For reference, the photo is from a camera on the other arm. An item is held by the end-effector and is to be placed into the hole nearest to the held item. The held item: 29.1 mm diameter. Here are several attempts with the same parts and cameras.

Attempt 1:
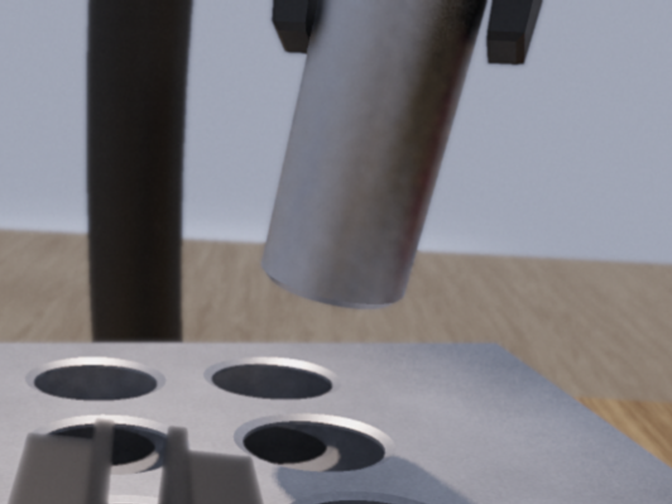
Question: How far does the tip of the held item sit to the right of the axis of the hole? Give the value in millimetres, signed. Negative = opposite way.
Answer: 0.6
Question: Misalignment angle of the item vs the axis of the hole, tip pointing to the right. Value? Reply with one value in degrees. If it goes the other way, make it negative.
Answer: -9
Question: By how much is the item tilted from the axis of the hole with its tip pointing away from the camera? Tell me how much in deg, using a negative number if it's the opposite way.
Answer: 4
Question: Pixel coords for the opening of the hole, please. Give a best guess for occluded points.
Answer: x=314, y=440
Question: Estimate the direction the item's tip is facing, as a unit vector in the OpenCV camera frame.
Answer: [-0.17, 0.88, 0.44]
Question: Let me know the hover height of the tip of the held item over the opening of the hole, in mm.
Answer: 31.4

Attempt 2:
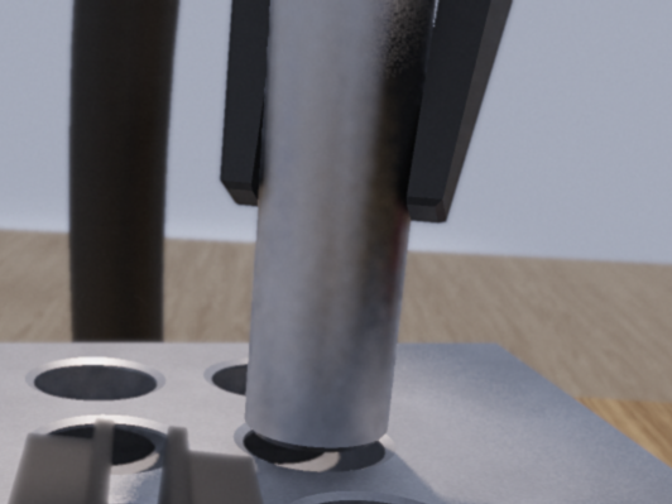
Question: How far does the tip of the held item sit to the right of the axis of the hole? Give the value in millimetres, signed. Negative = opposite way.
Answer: 0.0
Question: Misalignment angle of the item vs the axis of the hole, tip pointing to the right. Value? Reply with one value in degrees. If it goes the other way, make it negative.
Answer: 0
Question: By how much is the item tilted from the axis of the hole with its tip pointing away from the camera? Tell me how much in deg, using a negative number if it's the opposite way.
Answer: 0
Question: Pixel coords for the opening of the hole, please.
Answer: x=314, y=440
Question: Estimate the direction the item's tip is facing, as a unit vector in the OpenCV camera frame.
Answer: [-0.03, 0.93, 0.37]
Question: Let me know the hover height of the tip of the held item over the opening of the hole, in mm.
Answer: 2.4

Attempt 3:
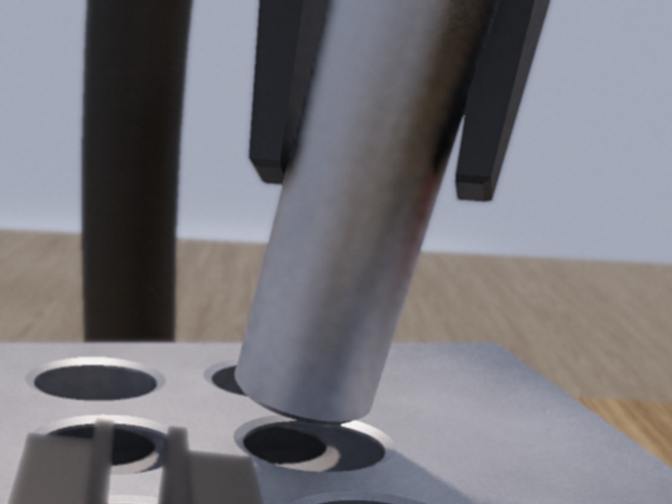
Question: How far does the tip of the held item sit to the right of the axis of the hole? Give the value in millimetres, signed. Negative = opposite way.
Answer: -3.5
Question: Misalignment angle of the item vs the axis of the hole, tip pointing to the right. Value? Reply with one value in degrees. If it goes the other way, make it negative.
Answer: -10
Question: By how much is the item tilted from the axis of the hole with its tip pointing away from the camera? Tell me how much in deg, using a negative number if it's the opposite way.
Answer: 3
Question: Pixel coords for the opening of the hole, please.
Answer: x=314, y=440
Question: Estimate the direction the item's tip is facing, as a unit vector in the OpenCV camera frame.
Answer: [-0.20, 0.88, 0.44]
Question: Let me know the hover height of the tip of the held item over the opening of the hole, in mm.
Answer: 7.4

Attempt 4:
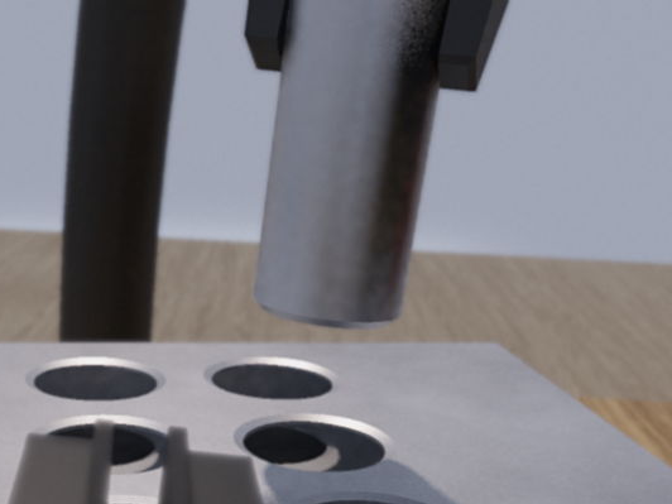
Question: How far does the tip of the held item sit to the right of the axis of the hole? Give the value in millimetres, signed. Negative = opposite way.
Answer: 0.0
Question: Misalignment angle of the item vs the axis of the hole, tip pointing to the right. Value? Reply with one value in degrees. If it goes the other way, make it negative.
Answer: -3
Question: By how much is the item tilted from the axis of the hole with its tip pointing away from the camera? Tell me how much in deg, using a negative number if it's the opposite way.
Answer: -2
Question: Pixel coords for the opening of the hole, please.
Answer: x=314, y=440
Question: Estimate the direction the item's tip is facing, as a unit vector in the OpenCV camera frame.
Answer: [-0.10, 0.94, 0.34]
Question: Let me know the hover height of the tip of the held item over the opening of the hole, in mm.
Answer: 26.9

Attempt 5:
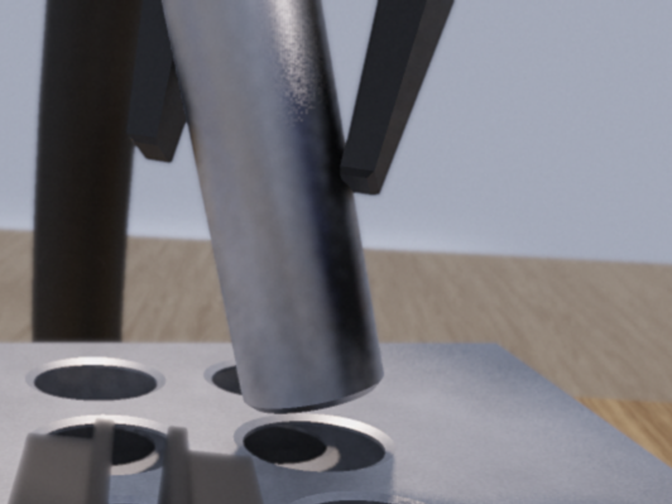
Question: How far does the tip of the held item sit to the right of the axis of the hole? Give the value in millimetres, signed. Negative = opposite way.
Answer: -0.7
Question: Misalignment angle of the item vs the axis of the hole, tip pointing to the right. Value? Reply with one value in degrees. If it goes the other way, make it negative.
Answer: 15
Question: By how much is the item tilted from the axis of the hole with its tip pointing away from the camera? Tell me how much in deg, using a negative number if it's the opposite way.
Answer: -3
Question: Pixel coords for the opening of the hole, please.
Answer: x=314, y=440
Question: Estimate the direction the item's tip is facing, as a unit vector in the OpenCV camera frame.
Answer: [0.21, 0.94, 0.28]
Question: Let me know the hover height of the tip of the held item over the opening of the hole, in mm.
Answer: 9.1

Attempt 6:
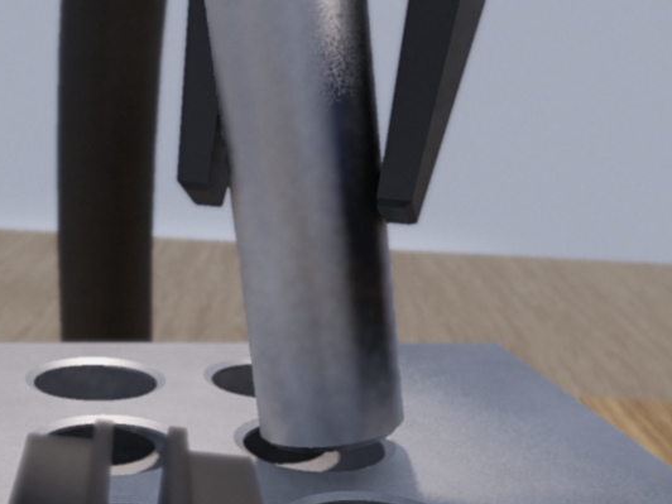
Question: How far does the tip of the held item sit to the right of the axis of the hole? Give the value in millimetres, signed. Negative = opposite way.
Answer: 3.5
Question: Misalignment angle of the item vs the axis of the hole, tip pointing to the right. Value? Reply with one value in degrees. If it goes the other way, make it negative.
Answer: 11
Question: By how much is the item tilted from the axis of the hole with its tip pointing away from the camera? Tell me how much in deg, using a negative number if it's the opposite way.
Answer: -2
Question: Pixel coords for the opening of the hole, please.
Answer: x=314, y=440
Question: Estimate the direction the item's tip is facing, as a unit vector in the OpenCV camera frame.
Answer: [0.15, 0.94, 0.31]
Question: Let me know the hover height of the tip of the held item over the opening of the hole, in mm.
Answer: 2.6

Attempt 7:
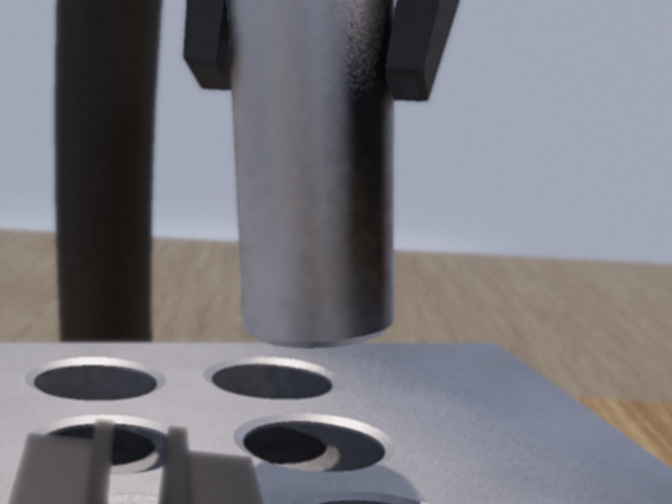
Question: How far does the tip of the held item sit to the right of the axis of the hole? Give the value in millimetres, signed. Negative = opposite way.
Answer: -1.1
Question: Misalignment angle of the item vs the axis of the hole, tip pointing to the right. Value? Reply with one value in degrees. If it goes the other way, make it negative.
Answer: 6
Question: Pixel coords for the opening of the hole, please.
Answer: x=314, y=440
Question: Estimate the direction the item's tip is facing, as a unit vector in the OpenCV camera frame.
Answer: [0.07, 0.93, 0.36]
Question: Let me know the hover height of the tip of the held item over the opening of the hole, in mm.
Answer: 24.4

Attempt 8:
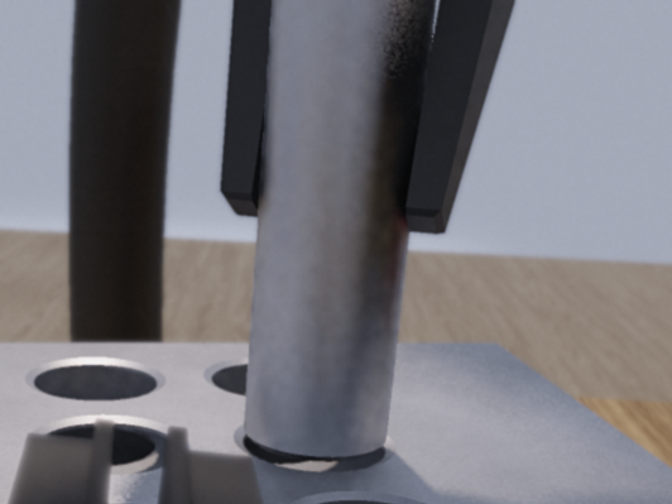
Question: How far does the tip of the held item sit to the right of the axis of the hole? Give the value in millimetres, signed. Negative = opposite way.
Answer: 0.0
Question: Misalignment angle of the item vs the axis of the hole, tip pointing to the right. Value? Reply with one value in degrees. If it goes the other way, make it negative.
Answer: 0
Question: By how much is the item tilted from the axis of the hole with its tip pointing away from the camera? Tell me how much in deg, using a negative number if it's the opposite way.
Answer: -1
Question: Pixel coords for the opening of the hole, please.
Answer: x=314, y=440
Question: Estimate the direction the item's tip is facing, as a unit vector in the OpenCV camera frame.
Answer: [-0.04, 0.93, 0.36]
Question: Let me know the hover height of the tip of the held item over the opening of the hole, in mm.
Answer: 0.3
